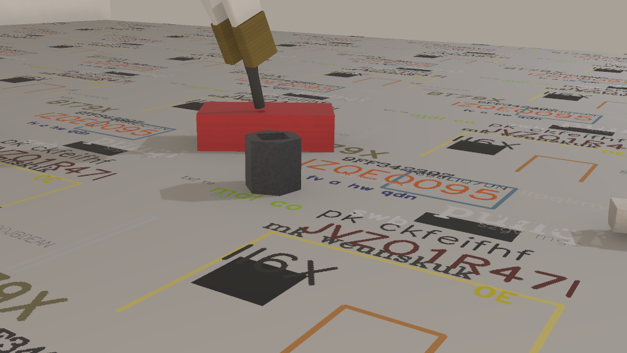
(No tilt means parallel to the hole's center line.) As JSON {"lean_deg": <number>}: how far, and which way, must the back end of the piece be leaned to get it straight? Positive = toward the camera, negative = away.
{"lean_deg": -12}
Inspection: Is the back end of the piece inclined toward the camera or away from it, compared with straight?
The back end is inclined 12° toward the camera.
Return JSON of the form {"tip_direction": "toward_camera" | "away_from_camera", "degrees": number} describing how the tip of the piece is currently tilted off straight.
{"tip_direction": "away_from_camera", "degrees": 12}
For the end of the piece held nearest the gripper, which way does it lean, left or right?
left
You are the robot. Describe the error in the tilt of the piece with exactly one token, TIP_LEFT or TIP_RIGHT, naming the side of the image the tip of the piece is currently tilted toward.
TIP_RIGHT
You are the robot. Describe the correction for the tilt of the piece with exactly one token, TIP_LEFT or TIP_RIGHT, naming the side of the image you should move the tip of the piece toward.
TIP_LEFT
